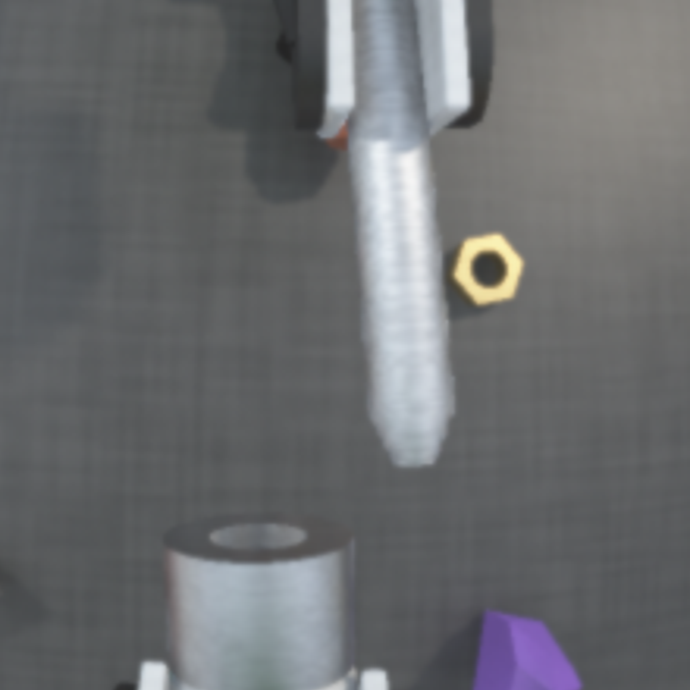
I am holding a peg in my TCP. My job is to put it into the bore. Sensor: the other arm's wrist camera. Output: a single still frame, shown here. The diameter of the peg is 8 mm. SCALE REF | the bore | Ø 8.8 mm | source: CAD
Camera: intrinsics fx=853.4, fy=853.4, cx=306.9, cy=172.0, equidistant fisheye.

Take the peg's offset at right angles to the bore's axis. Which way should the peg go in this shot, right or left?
It should go left.

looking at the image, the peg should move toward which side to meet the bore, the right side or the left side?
the left side

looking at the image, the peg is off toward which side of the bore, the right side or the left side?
the right side

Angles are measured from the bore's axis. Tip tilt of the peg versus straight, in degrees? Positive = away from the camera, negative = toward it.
-8°

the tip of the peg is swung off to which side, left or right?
right

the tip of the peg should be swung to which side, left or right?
left

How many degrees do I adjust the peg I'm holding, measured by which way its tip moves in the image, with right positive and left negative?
-3°
